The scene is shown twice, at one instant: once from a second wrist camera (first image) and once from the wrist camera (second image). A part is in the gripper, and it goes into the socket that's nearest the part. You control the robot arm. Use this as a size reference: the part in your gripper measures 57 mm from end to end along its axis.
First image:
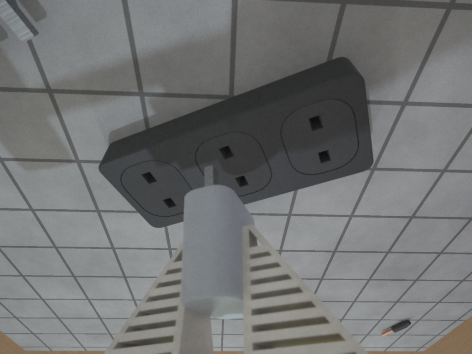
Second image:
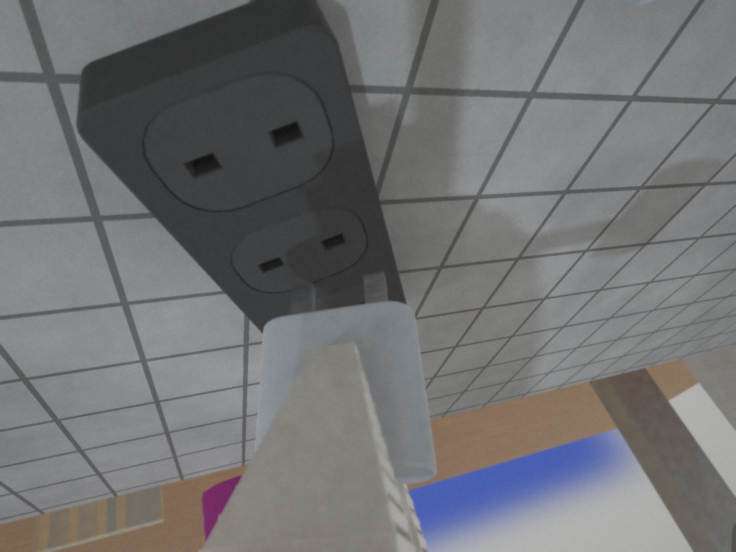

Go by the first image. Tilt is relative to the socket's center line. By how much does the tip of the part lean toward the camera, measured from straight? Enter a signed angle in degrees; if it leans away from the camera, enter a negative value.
13°

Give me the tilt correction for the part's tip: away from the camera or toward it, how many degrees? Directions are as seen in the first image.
Away from the camera, 13°

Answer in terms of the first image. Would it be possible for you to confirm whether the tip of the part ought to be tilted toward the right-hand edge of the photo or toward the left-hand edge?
It ought to be tilted toward the right-hand edge.

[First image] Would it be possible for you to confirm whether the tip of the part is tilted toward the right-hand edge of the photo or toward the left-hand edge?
It is tilted toward the left-hand edge.

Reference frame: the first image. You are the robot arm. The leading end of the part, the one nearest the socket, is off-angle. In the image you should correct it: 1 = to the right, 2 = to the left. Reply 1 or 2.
1

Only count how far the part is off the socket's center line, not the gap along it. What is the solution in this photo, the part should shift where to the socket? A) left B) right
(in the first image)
B

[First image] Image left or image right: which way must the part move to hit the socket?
Image right

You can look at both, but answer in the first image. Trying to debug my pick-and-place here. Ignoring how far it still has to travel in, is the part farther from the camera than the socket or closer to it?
Closer

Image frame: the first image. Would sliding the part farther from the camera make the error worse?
No

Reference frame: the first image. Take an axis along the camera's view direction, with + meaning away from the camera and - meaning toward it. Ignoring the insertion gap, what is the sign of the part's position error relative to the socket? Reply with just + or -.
-
